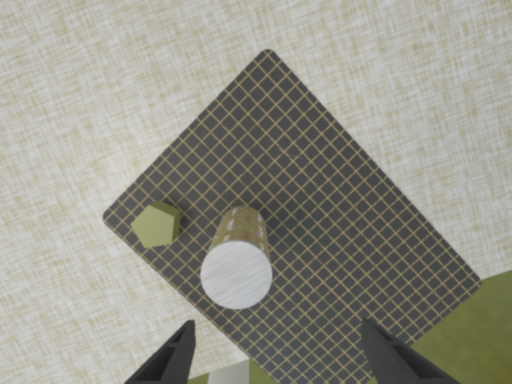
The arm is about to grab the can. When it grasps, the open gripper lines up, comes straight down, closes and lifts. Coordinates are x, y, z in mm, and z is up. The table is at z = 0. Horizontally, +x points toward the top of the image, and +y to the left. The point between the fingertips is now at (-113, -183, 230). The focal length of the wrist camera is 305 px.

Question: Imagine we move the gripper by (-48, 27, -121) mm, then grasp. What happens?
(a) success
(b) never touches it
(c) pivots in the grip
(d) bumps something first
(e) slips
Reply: e

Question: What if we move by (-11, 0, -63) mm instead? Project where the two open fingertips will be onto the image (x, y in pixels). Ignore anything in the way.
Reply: (215, 287) and (325, 287)

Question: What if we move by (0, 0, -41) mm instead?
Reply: (209, 287) and (335, 286)

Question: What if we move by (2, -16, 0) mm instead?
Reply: (232, 328) and (398, 327)

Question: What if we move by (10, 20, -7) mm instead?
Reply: (152, 302) and (312, 301)

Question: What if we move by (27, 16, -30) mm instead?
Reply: (173, 247) and (311, 246)

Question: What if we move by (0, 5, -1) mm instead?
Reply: (184, 331) and (349, 329)
